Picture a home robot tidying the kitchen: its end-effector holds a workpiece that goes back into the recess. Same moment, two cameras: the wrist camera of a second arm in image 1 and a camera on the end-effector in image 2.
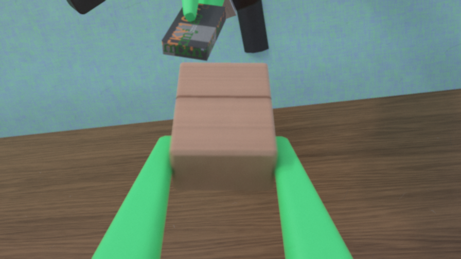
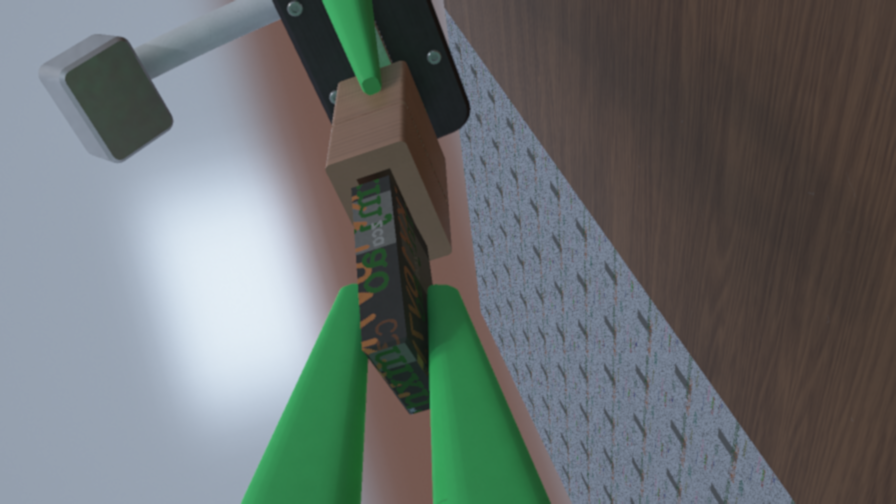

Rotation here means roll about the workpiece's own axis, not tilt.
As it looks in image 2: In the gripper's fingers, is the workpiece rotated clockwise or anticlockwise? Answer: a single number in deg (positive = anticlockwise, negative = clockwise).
21.5
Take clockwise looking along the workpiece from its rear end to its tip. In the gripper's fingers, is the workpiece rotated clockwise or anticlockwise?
anticlockwise
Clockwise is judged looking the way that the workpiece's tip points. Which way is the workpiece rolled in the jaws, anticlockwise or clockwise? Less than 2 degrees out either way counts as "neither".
anticlockwise
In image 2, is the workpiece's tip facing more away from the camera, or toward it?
away
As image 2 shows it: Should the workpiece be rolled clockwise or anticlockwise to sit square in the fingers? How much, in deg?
clockwise, 21.5 degrees
